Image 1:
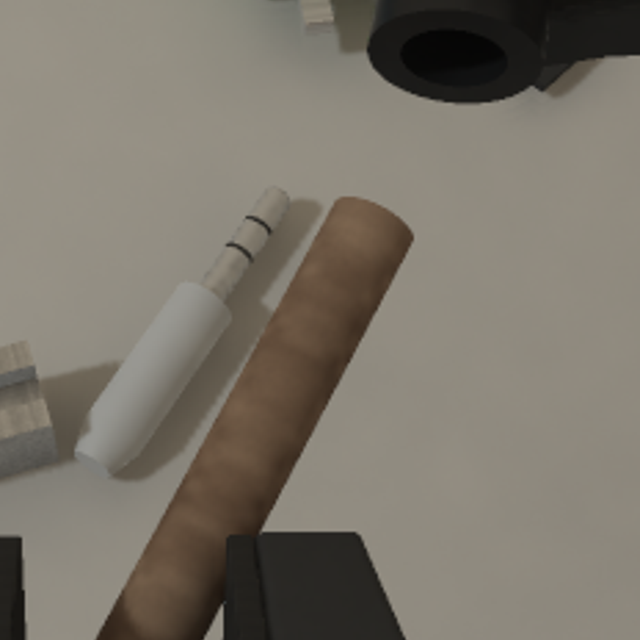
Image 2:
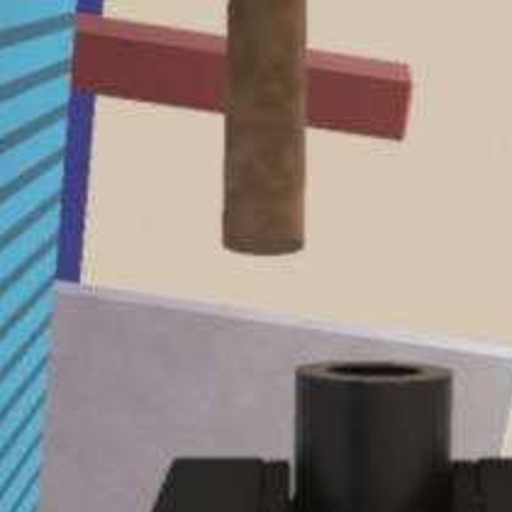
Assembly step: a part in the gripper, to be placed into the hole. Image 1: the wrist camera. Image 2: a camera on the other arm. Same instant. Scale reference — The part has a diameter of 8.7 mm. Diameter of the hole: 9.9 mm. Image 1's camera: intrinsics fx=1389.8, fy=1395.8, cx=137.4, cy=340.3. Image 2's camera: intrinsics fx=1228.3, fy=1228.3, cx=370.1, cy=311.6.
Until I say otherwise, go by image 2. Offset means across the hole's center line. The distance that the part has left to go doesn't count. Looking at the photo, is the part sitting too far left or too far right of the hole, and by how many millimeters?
Too far left, 11.7 mm
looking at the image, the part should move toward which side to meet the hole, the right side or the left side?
the right side
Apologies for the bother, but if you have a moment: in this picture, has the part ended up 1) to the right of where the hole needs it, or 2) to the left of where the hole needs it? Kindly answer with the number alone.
2
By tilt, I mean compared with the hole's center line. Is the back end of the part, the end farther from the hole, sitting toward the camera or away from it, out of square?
Away from it
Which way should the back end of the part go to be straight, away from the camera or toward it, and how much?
Toward the camera, 17 degrees.
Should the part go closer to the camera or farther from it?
Closer
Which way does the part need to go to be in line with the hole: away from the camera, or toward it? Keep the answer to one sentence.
It needs to go toward the camera.
